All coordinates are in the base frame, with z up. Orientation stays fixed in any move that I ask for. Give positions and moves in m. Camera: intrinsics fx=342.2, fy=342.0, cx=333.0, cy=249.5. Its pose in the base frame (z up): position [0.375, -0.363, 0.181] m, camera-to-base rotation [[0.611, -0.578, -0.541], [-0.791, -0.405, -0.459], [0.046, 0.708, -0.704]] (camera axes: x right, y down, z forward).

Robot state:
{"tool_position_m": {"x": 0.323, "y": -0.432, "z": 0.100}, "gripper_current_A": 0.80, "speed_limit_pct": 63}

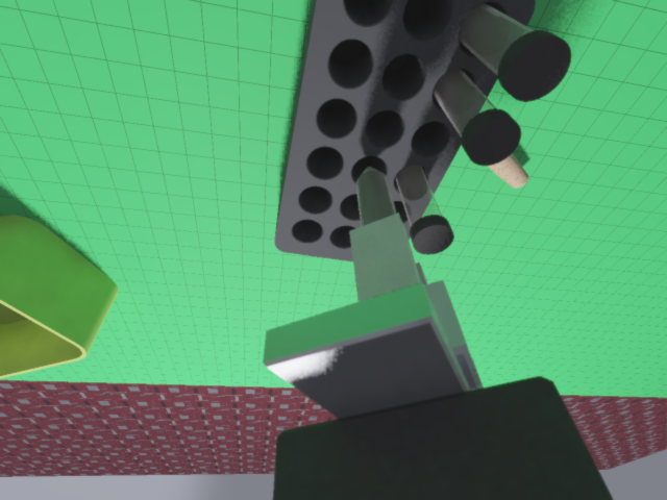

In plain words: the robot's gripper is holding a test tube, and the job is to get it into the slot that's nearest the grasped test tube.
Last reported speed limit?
63%

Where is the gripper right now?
{"x": 0.323, "y": -0.432, "z": 0.100}
